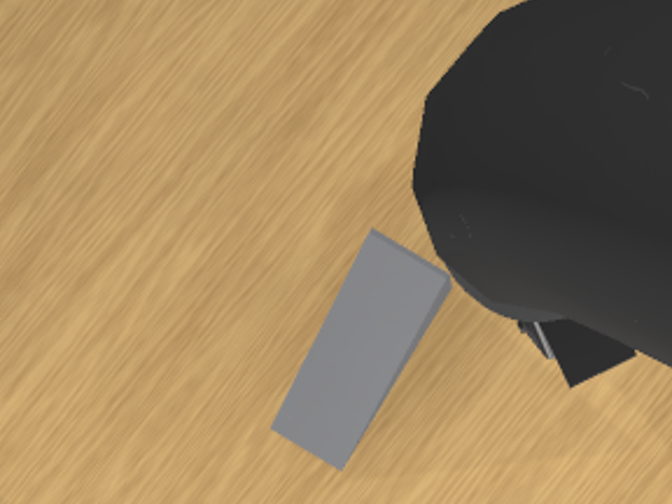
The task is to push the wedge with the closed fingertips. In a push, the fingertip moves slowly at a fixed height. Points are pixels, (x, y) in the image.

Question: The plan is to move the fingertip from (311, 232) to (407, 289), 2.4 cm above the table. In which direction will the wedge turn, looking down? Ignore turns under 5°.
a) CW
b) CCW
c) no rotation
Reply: a
